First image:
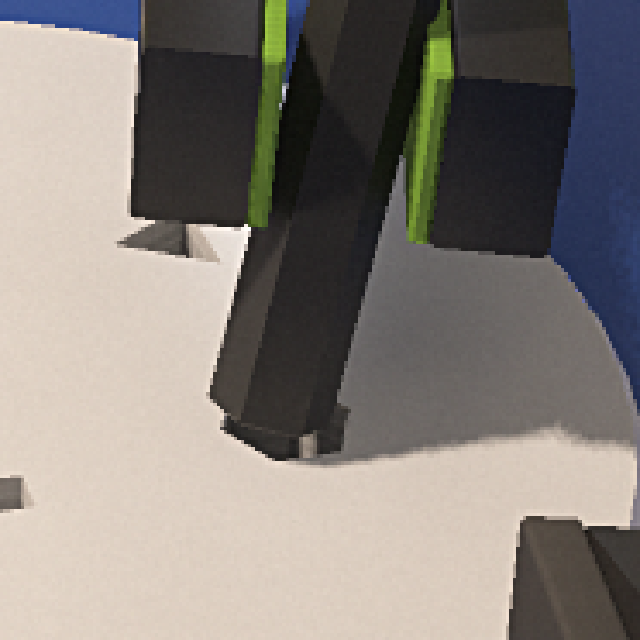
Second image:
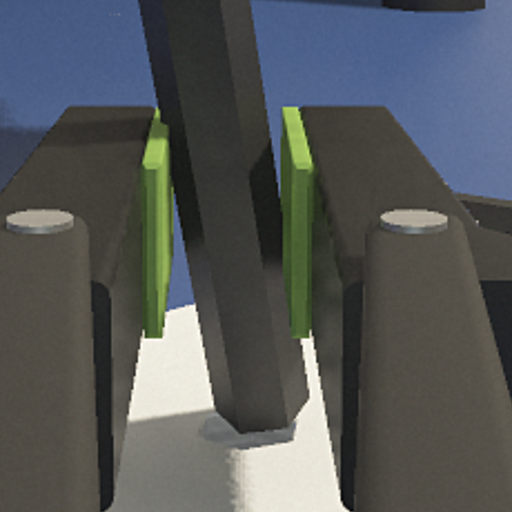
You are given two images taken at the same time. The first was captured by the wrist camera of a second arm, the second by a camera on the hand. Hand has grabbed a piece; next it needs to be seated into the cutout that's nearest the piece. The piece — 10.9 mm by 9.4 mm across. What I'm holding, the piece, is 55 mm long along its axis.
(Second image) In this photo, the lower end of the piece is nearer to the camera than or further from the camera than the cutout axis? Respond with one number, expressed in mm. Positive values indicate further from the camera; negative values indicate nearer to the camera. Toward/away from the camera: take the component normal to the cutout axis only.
2.0
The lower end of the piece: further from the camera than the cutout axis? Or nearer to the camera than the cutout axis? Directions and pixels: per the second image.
Further
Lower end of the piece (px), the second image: (262, 406)
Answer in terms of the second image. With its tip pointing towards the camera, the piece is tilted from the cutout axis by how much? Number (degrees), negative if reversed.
-17
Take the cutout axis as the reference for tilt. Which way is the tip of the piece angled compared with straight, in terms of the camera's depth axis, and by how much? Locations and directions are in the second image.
Away from the camera, 17°
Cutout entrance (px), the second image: (247, 428)
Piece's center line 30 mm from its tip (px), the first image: (352, 88)
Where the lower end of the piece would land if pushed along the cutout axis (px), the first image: (265, 431)
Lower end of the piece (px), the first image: (267, 415)
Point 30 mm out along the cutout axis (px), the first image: (321, 125)
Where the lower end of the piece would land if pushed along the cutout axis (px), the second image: (262, 421)
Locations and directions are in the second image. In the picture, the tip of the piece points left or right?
right
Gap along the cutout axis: 1.7 mm
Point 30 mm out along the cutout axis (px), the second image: (248, 166)
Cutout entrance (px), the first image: (286, 419)
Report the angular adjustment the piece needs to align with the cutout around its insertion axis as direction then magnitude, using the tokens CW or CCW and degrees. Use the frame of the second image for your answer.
CCW 23
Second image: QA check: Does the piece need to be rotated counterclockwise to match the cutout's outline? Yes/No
Yes
